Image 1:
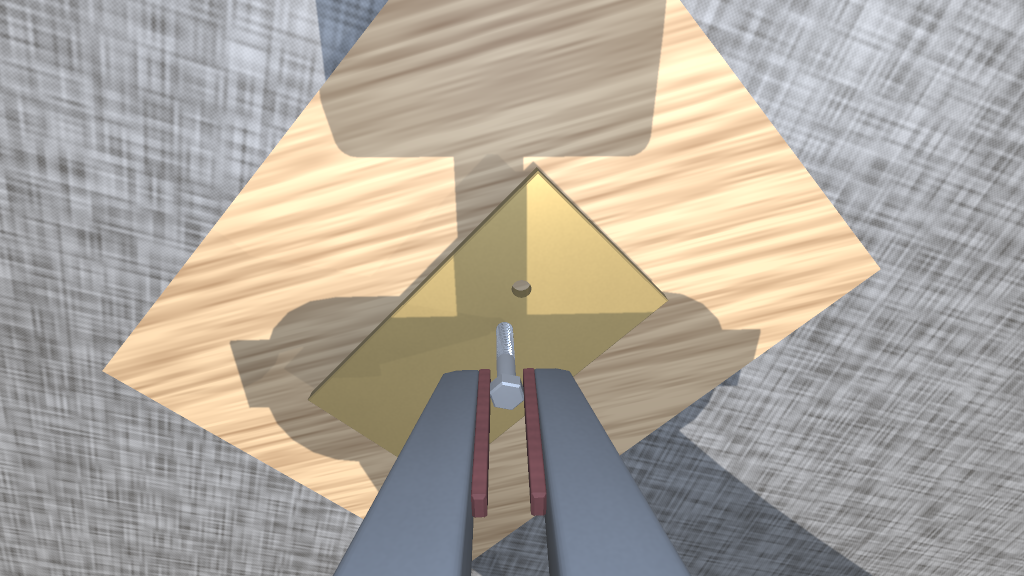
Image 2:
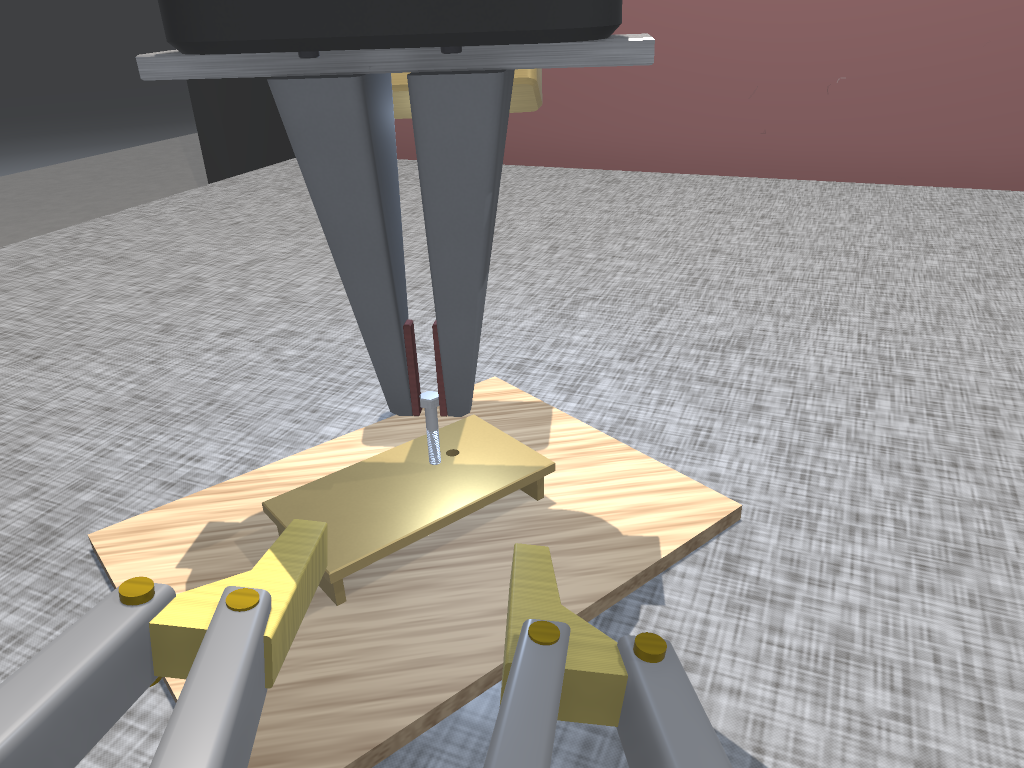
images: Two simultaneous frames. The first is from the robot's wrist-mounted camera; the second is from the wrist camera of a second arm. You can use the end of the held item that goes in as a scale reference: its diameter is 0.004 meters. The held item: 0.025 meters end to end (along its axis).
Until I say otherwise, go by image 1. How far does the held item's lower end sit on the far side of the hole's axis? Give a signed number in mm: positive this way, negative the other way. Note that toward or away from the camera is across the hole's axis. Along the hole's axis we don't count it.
9.2
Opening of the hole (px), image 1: (521, 289)
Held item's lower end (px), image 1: (504, 328)
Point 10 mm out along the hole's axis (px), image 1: (523, 310)
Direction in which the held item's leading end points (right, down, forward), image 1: [-0.04, -0.44, 0.90]
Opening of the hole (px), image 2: (452, 452)
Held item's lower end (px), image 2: (435, 462)
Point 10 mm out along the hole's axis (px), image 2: (450, 427)
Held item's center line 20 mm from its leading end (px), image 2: (430, 408)
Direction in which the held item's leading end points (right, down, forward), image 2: [0.02, 0.89, 0.46]
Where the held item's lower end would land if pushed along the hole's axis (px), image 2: (435, 467)
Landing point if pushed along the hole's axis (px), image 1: (504, 324)
